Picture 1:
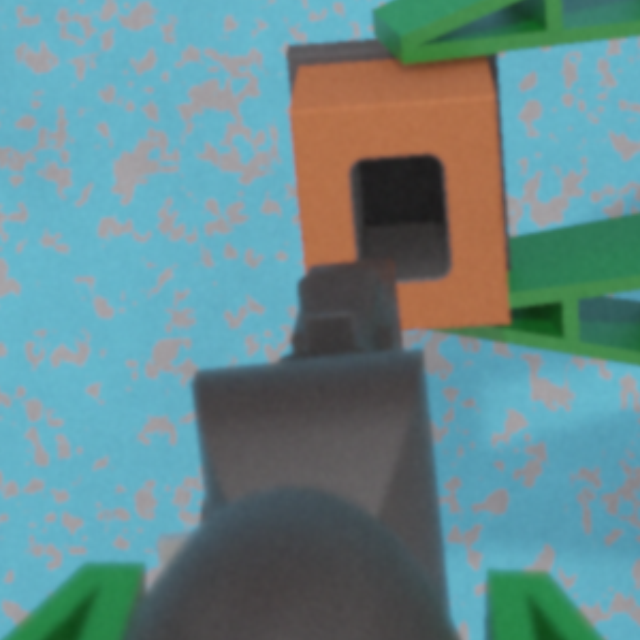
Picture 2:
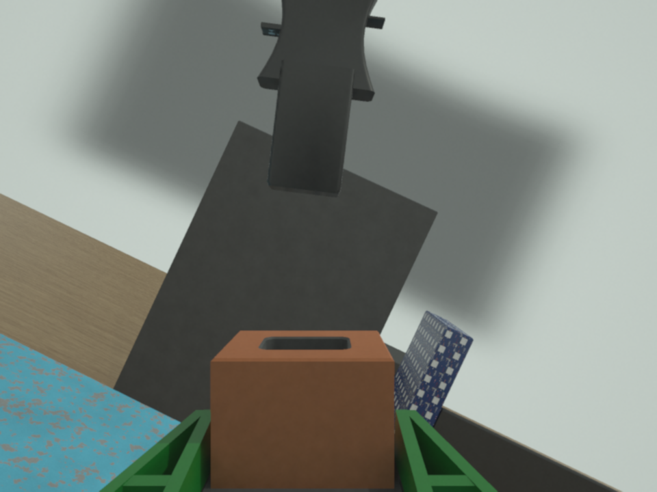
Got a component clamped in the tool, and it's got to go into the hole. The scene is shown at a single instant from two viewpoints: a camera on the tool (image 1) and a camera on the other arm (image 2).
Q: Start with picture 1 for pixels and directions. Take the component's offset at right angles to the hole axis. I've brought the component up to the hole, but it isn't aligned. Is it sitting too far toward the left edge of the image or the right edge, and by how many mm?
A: The left edge, 4 mm
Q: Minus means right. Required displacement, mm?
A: -4 mm
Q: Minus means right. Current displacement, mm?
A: 4 mm
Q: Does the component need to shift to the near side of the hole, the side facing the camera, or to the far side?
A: near
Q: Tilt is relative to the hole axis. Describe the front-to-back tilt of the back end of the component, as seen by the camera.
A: Leaning toward the camera
